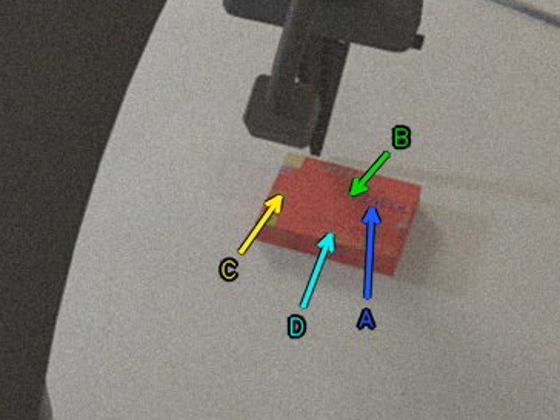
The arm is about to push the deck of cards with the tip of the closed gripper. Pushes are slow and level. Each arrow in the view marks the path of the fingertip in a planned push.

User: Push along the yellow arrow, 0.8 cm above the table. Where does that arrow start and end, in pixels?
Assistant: From (241, 251) to (279, 197)

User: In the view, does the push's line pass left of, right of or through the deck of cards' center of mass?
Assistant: Left of it

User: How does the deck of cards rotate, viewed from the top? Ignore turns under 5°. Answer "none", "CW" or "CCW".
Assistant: CW
